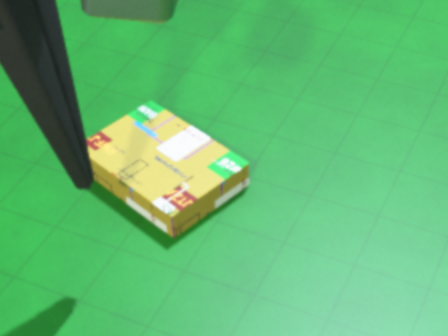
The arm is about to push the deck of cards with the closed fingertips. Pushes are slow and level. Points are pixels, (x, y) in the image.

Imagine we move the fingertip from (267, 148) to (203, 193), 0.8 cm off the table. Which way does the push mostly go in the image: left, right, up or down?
left

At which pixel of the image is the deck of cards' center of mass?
(161, 165)

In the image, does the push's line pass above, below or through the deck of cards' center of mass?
Below it

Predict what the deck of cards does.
It slides, and turns clockwise by about 30° (seen from above).
